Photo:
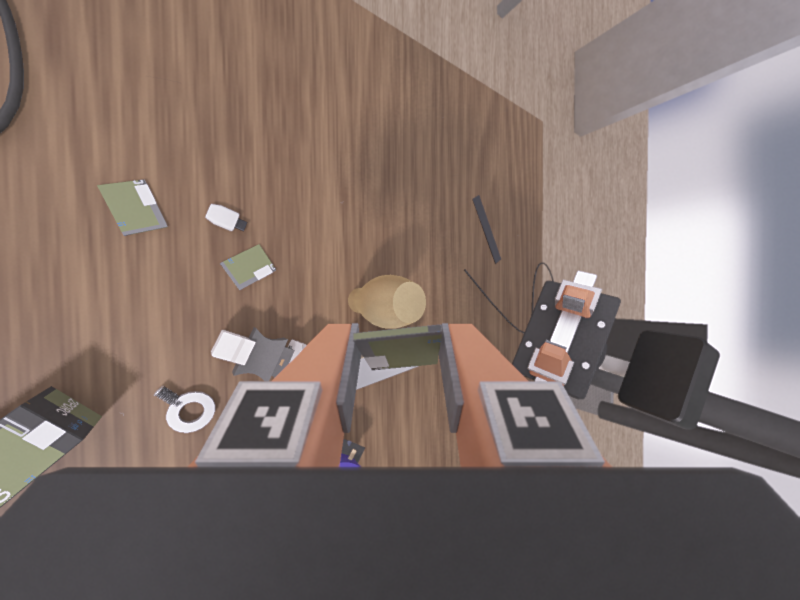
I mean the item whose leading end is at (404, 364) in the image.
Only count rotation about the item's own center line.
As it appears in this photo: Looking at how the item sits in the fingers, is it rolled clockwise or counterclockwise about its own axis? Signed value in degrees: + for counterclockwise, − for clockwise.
4

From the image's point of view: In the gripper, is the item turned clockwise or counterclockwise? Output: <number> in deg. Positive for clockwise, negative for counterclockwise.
-4

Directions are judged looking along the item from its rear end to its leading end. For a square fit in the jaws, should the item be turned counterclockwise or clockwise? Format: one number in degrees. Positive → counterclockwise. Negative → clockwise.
-4

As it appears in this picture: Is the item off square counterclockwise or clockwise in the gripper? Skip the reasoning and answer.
Counterclockwise

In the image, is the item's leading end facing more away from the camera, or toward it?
Away
